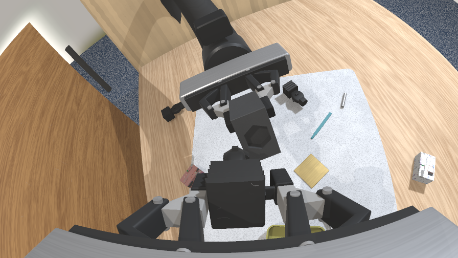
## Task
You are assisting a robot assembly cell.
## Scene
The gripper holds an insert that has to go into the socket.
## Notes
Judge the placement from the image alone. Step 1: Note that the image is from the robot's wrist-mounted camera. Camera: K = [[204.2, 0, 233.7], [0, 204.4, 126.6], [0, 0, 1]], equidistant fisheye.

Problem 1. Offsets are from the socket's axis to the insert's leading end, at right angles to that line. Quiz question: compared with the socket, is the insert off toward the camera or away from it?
Away from it
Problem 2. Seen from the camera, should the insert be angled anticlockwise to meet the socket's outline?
Yes
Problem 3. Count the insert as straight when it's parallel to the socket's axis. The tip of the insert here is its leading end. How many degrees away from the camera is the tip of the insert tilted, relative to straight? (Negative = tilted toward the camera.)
12°
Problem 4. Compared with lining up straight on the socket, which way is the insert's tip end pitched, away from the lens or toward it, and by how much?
Away from the lens, 12°
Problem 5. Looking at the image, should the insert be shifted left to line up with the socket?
No
